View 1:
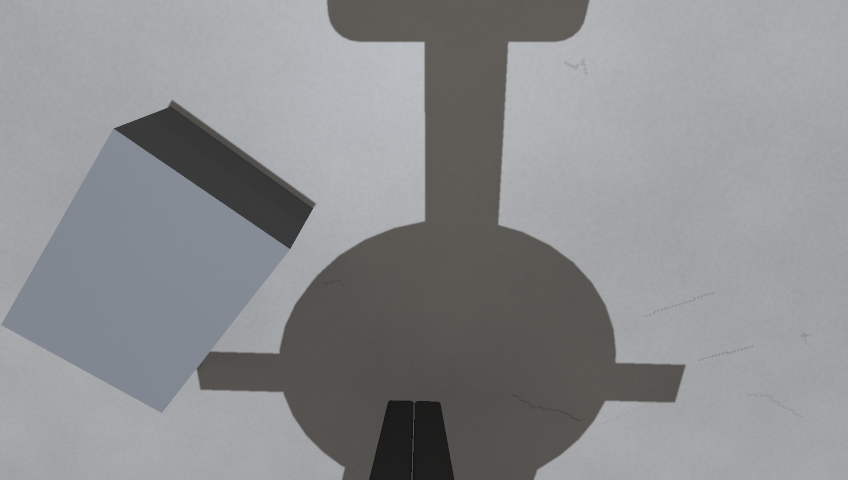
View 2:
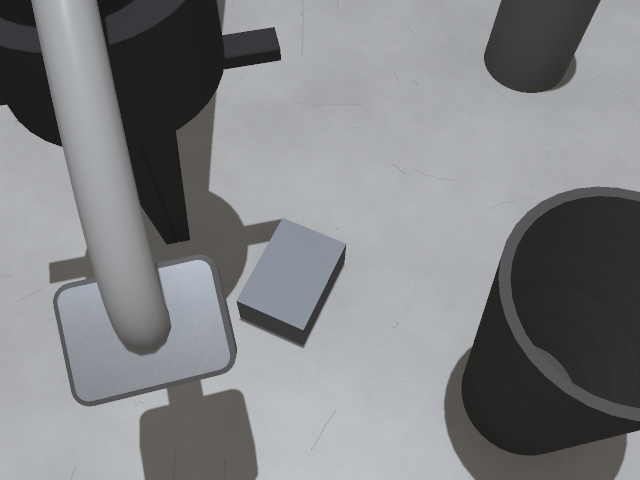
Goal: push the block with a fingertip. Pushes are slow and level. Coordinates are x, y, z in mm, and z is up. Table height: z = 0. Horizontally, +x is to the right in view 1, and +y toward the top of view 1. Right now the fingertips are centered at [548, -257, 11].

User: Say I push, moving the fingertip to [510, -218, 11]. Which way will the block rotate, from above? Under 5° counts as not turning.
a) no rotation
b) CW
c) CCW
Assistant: c

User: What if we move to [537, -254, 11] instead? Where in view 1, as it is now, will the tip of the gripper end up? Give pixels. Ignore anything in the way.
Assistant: [364, 412]
